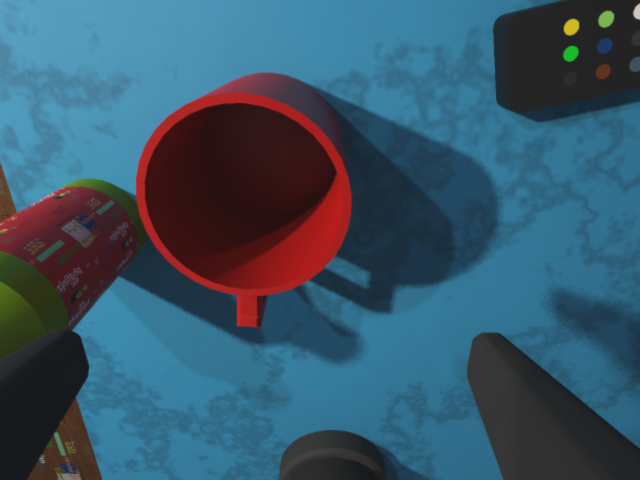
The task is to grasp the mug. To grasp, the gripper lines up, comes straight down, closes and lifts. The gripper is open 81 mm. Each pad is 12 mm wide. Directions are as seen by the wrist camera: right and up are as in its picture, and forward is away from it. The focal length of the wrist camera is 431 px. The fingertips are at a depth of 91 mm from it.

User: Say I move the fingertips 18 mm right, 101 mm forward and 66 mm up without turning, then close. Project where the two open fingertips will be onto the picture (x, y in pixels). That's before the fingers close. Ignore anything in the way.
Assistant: (249, 144) and (431, 144)

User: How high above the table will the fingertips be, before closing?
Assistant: 61 mm

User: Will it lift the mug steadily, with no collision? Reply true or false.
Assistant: true

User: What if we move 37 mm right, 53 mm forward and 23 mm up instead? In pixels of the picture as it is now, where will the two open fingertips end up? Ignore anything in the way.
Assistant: (282, 241) and (525, 243)
